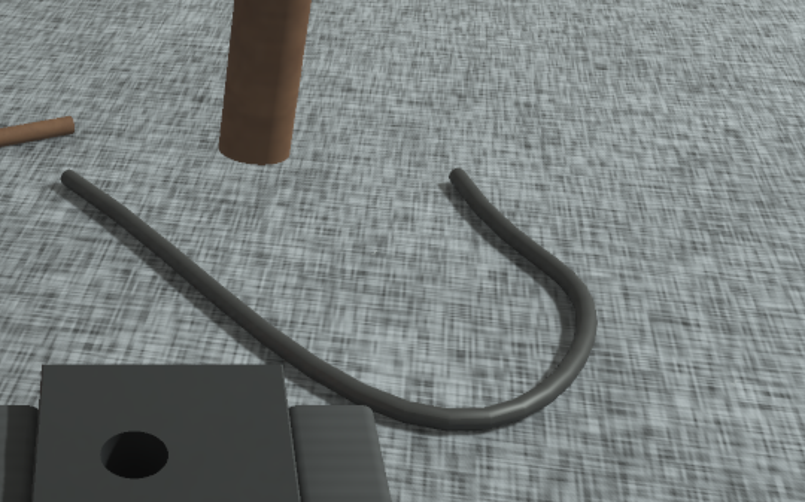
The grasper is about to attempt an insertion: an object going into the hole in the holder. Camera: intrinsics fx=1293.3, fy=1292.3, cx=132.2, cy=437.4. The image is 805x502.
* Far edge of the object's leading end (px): [252, 136]
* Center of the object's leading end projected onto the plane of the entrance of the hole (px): [237, 375]
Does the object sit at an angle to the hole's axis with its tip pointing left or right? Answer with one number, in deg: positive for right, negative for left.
-3
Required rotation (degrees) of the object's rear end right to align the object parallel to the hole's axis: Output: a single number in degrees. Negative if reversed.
-3
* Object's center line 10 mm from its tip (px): [267, 38]
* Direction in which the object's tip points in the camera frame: [-0.06, 0.82, 0.57]
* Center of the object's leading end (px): [253, 150]
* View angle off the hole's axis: 46°
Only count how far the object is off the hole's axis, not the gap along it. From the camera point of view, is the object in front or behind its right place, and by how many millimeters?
Behind, 12.2 mm
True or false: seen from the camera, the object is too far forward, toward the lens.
False
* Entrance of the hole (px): [134, 454]
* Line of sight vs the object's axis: 68°
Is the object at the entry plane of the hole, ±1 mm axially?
No
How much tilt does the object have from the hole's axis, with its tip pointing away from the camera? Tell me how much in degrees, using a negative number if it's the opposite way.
-9
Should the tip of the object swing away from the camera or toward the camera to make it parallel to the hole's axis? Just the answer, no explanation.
Away
